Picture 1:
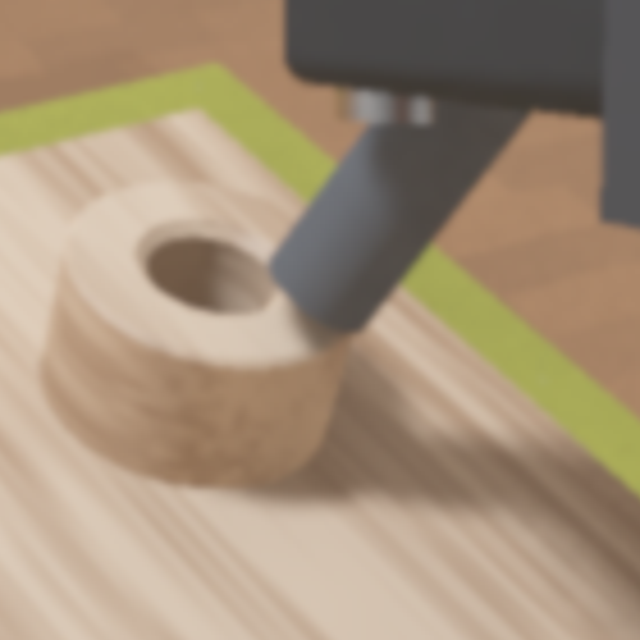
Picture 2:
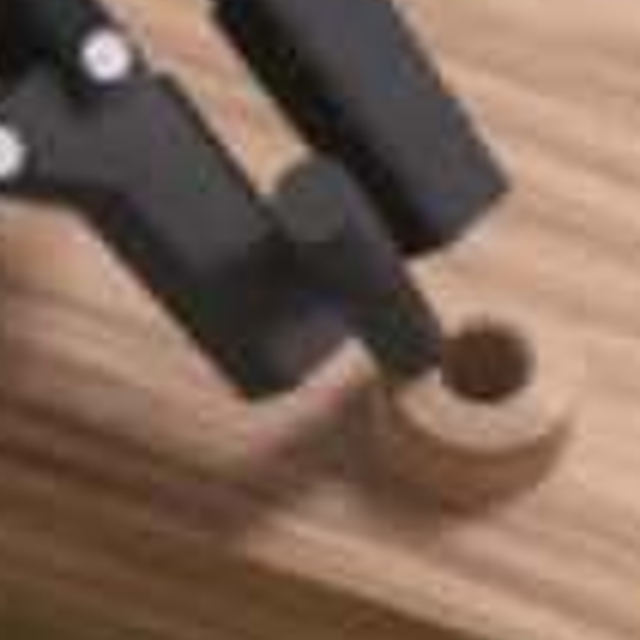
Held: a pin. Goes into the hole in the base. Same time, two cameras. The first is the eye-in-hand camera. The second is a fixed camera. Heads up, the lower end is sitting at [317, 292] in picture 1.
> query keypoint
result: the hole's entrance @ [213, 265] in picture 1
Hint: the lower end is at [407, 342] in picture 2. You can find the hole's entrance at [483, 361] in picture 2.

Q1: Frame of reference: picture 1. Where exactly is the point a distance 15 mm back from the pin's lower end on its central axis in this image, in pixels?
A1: [443, 126]

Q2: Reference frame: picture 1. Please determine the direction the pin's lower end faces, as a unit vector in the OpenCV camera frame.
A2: [-0.50, 0.77, 0.40]

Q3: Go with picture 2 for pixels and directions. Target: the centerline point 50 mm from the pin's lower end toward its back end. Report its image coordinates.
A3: [317, 205]

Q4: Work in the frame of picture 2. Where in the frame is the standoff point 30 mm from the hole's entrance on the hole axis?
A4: [513, 203]

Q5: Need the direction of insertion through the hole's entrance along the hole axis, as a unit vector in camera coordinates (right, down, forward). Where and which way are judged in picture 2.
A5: [-0.02, 0.40, 0.92]

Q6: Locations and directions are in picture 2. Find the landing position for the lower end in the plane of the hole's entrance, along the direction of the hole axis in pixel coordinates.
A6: [405, 355]

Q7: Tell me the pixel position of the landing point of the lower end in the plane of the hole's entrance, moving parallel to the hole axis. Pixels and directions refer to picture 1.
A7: [309, 321]

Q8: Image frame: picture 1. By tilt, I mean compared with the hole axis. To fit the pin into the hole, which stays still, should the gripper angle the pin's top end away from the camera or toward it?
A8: Angle the top end 10 degrees toward the camera.

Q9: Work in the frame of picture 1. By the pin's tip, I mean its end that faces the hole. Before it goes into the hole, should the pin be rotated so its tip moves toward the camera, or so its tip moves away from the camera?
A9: It should be rotated so its tip moves away from the camera.

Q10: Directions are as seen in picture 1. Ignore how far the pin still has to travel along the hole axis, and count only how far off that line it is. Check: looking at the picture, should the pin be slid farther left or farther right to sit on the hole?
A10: Farther left

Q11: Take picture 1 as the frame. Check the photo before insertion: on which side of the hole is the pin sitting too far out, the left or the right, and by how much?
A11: The right, 7.4 mm

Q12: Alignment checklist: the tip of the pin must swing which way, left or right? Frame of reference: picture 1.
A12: right

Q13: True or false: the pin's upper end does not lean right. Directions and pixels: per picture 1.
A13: false

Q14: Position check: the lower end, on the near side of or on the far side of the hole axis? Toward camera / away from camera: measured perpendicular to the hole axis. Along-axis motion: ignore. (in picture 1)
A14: Near side

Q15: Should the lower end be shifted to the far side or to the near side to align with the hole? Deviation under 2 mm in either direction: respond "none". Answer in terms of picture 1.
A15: Far side
